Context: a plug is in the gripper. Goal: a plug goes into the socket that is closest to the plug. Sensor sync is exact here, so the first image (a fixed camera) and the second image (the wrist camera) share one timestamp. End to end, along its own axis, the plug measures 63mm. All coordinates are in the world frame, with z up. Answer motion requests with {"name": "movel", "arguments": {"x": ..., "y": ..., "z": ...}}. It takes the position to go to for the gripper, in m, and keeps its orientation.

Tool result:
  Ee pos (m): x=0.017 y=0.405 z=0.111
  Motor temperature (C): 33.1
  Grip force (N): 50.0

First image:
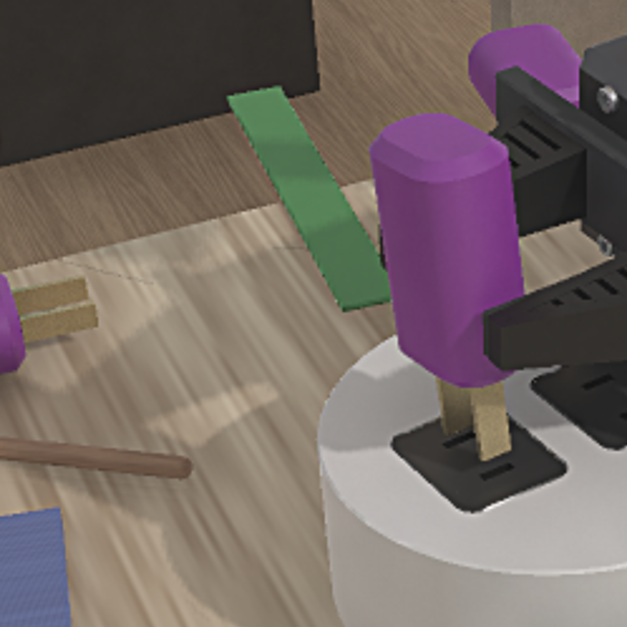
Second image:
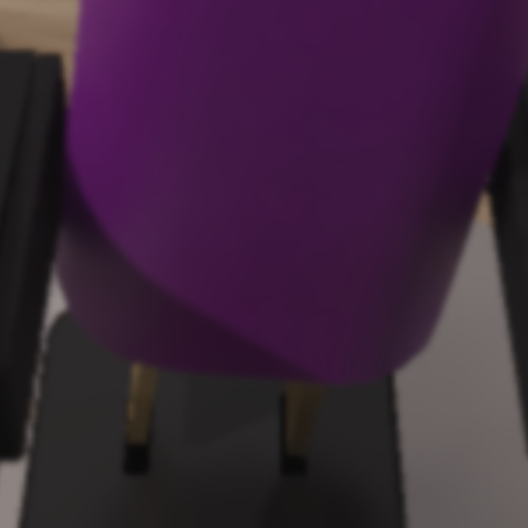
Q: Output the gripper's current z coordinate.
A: 0.111
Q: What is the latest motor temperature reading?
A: 33.1 C
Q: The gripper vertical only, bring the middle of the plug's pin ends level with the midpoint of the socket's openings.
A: {"name": "movel", "arguments": {"x": 0.017, "y": 0.405, "z": 0.108}}
